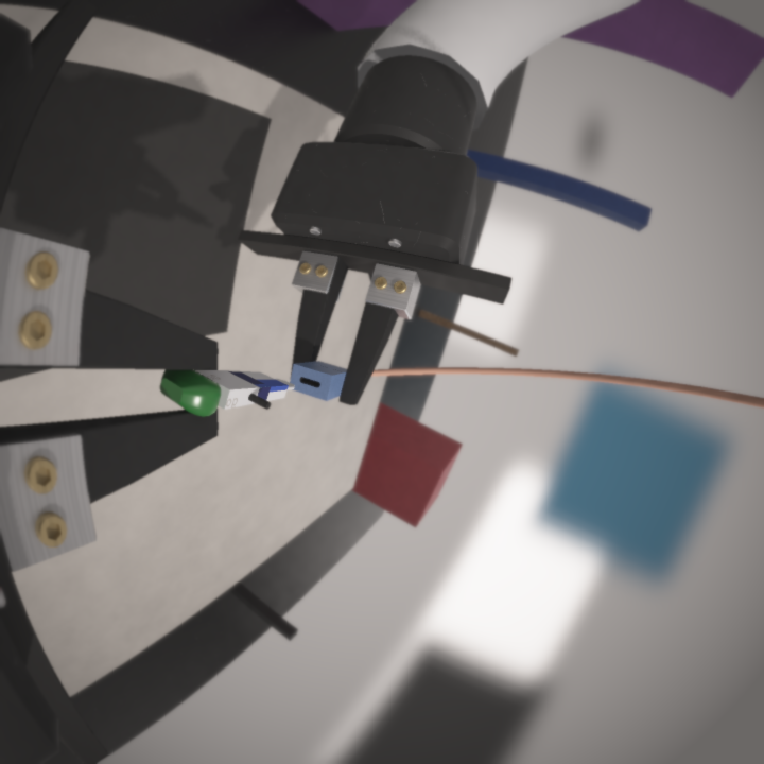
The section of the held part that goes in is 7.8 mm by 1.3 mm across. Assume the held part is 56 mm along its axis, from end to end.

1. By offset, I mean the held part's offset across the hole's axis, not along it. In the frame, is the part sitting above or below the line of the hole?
Above
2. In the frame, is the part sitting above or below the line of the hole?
Above
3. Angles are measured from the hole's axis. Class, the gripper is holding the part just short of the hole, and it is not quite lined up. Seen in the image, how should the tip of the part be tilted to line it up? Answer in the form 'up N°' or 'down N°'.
up 4°
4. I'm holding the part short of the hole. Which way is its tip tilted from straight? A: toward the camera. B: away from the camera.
B
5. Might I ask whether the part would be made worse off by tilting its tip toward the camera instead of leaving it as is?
No
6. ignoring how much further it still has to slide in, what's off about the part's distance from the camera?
it's too far
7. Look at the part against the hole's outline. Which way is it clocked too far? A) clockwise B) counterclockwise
A
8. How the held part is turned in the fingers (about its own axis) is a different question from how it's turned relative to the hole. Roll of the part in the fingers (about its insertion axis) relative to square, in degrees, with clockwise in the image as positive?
21°
